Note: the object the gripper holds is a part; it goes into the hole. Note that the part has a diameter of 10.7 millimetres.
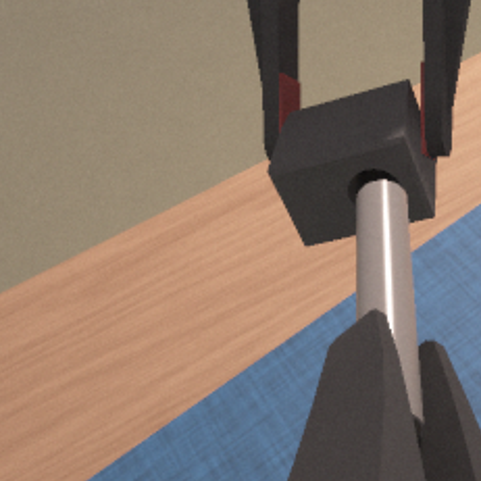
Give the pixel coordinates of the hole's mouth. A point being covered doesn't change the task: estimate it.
(374, 191)
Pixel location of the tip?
(381, 199)
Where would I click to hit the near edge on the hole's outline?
(377, 169)
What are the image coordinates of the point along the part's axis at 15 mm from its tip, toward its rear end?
(383, 250)
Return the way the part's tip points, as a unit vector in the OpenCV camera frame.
[0.00, -0.65, 0.76]
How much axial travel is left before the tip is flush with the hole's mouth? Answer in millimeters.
10.7 mm
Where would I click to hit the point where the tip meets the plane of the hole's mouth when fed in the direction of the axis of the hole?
(385, 171)
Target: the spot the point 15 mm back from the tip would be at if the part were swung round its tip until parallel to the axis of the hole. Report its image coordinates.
(376, 245)
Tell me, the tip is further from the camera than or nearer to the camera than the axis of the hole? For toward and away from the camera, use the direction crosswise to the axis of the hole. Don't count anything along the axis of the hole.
nearer
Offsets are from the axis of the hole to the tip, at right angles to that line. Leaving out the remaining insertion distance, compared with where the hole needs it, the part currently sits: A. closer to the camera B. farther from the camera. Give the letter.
A
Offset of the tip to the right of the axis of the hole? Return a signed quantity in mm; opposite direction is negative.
1.7
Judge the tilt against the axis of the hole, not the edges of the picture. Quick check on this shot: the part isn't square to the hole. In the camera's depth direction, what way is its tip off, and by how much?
Toward the camera, 4°
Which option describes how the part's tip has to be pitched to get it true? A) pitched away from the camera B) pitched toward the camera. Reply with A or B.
A
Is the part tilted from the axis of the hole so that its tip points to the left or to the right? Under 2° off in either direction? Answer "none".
left
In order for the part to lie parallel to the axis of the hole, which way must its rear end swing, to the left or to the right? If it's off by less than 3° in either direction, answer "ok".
left
